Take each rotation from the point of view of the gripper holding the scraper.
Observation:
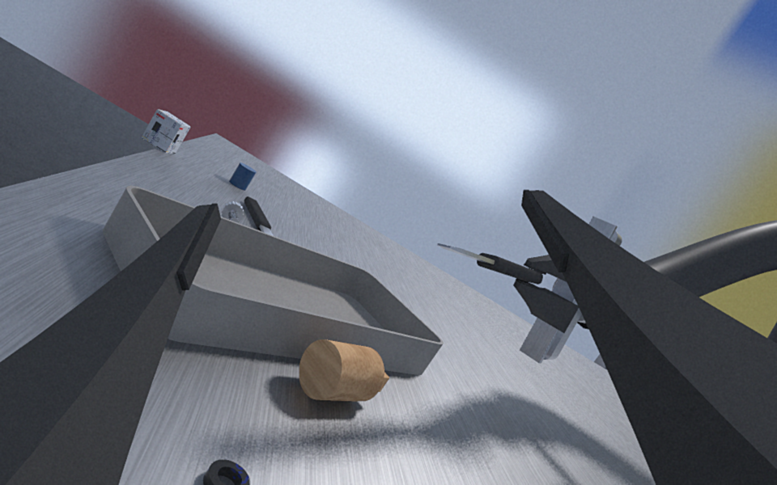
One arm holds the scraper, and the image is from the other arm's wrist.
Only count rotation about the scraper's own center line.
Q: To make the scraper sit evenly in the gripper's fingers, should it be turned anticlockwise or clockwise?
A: anticlockwise
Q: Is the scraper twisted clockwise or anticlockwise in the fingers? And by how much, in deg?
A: clockwise, 14°
